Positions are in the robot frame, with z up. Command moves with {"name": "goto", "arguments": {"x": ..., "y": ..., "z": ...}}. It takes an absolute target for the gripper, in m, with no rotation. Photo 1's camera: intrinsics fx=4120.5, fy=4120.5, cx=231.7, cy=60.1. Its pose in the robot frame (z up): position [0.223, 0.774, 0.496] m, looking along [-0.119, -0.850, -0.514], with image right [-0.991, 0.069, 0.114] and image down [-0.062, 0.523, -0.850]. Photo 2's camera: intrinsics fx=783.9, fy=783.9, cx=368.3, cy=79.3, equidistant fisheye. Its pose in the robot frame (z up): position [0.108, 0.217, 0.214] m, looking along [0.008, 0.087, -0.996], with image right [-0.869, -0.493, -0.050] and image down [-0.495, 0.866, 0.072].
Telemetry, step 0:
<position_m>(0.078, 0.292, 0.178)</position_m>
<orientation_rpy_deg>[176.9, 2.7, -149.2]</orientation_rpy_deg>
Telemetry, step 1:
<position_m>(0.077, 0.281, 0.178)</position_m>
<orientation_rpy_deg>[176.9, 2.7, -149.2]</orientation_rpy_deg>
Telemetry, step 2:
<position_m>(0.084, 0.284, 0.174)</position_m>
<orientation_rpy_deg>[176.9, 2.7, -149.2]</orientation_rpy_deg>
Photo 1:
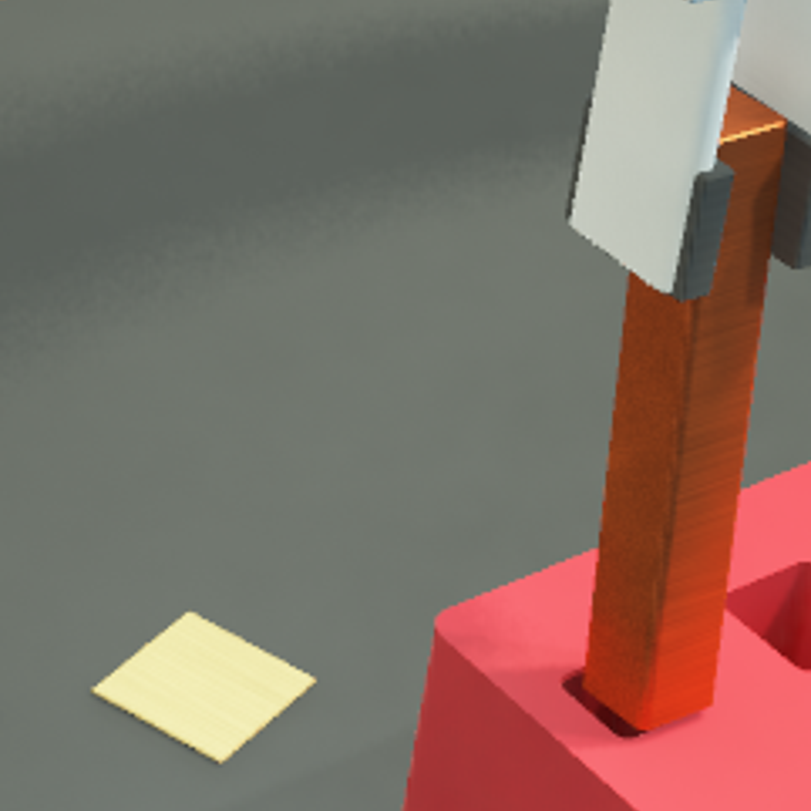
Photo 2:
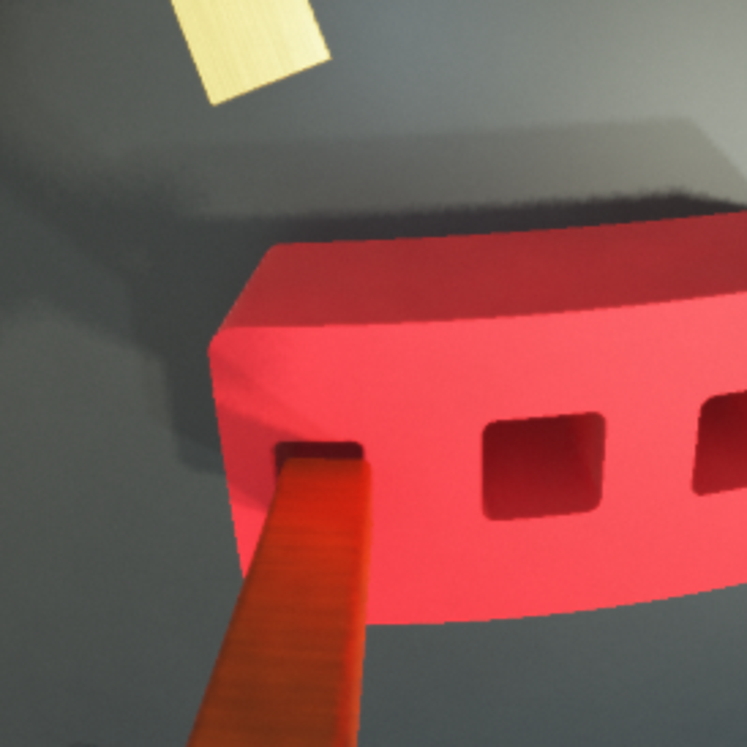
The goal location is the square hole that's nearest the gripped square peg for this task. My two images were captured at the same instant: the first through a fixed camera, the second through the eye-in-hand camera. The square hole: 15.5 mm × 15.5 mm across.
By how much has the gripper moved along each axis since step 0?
(0.006, -0.008, -0.004)
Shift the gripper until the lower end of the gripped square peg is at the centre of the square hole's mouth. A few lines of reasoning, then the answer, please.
Now at (0.084, 0.284, 0.174)
Move by (0.003, -0.002, -0.001)
x: 0.084 + 0.003 = 0.087
y: 0.284 - 0.002 = 0.282
z: 0.174 - 0.001 = 0.173
=> {"name": "goto", "arguments": {"x": 0.087, "y": 0.282, "z": 0.173}}
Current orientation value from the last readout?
[176.9, 2.7, -149.2]
